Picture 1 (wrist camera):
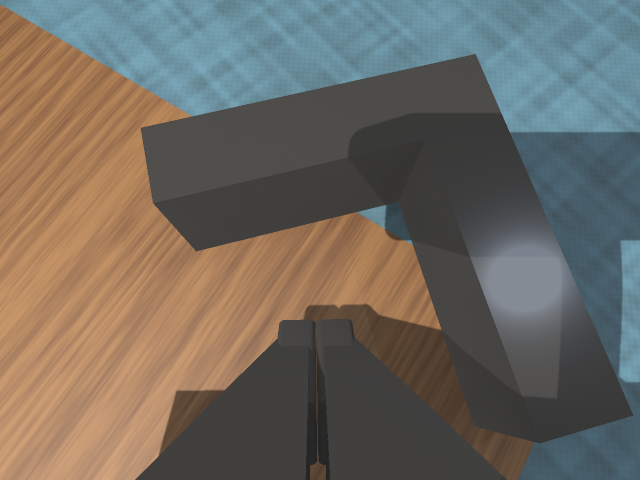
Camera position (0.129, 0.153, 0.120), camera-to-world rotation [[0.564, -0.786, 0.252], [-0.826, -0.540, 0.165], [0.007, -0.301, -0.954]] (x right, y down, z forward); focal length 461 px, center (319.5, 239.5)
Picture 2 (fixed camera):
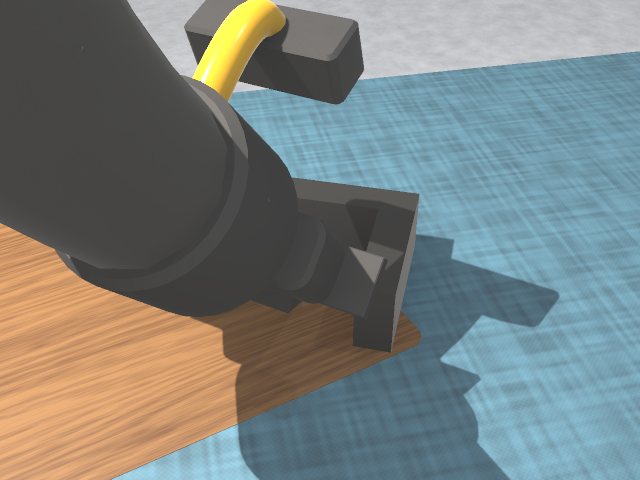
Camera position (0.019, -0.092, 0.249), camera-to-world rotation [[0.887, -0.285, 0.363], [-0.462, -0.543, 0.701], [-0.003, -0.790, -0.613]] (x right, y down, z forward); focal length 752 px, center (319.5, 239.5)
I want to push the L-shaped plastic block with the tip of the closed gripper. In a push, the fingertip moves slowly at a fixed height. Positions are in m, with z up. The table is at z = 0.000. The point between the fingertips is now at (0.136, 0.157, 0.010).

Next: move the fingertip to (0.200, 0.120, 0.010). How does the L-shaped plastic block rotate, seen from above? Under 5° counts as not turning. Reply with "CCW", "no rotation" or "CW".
CCW

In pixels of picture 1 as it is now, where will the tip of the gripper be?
(579, 221)

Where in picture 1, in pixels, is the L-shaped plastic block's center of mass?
(393, 214)
